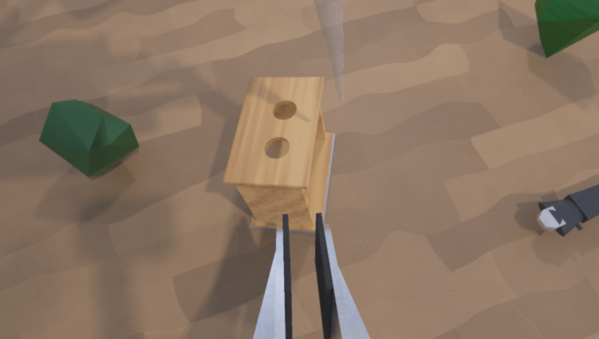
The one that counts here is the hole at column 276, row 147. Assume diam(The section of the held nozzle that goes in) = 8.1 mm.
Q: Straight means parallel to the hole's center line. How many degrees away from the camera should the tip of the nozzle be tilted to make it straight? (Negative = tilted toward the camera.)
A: 3°
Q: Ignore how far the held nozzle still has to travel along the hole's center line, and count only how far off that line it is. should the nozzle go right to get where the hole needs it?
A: no
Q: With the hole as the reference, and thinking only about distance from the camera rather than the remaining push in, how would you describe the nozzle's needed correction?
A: Further from the camera
